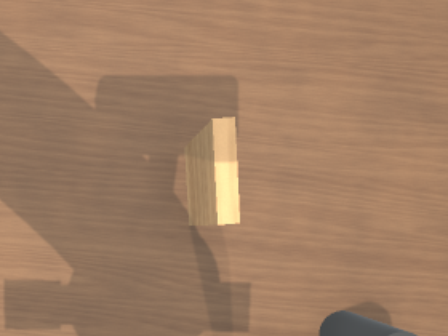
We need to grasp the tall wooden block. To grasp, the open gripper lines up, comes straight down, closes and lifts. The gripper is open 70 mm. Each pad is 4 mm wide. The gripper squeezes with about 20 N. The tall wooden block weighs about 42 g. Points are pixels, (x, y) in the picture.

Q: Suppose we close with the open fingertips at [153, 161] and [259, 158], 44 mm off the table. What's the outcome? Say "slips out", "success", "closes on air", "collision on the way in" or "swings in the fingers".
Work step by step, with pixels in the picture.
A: Way in: clear.
The fingers overlap it by 54 mm from their tips.
Width at the pads: 12 mm
Once gripped, the pads press on it head-on.
Weight: about 42 g
Center of mass: [208, 180], 13 mm horizontally from the middle of where it's gripped
The pads can hold that.
Answer: success
